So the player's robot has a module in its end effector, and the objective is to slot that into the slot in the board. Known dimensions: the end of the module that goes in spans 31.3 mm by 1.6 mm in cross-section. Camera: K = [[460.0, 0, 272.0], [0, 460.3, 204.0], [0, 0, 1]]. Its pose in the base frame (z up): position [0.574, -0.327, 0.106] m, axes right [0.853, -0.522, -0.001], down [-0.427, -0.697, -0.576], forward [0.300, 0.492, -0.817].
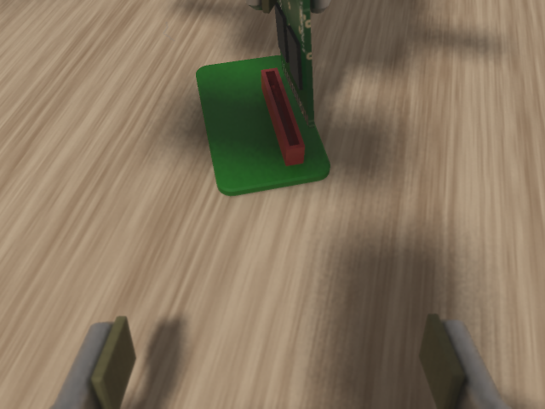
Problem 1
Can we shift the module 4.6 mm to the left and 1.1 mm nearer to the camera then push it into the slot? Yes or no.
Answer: No. Swing the module's back end 6° to the right and 6° nearer to the camera, pivoting on its bottom. Then make that move, and slide it straight in.
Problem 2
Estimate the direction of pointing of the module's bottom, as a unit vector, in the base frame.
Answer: [0.03, -0.14, -0.99]
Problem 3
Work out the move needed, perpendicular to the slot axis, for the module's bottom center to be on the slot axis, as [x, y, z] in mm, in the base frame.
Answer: [-4.4, 1.7, 0.0]
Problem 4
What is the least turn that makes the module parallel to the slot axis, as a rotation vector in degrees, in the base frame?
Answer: [8, 2, 0]
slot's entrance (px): [281, 105]
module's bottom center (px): [297, 96]
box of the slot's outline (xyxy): [265, 70, 299, 146]
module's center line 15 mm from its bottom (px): [293, 50]
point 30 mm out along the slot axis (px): [283, 14]
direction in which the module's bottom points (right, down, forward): [0.10, 0.66, 0.75]
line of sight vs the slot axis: 47°
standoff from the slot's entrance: 2.9 mm
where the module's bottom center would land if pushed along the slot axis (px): [296, 103]
